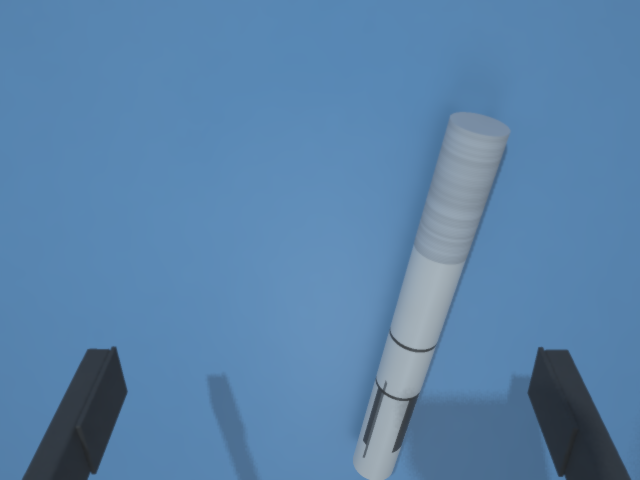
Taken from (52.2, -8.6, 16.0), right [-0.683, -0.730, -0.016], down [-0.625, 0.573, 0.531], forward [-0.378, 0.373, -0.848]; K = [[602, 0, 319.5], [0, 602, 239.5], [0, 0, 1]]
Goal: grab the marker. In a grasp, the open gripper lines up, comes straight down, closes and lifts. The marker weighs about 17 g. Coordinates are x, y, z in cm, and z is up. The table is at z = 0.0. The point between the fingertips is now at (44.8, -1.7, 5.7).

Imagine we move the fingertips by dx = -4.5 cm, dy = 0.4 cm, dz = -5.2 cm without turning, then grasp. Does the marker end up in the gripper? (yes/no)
yes

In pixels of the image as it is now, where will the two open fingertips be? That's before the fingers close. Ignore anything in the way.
(267, 338) and (552, 339)

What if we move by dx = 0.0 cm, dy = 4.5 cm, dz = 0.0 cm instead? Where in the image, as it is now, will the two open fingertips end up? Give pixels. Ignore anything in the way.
(19, 452) and (384, 454)

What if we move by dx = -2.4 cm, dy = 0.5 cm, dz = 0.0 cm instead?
(186, 431) and (567, 433)

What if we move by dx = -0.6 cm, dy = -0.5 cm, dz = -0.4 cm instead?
(159, 359) and (560, 360)

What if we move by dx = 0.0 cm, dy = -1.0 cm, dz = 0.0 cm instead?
(148, 347) and (570, 348)
